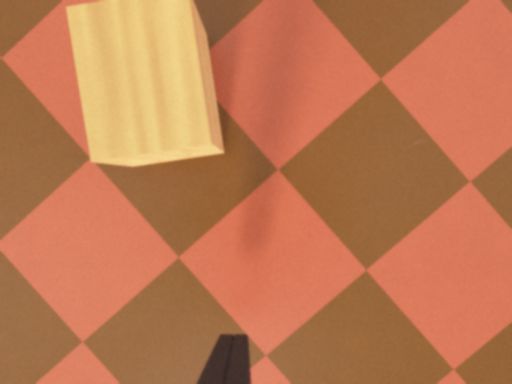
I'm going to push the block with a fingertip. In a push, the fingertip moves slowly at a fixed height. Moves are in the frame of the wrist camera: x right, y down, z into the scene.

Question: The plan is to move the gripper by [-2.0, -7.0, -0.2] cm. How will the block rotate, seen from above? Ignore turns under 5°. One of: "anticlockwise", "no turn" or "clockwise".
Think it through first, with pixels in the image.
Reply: The push goes from [234, 345] to [173, 139].
In the image, it goes mostly up.
The center of mass is at [156, 90].
The push's line passes through the center of mass.
Pushing up, through the center of mass, slides it with almost no turn.
Answer: no turn
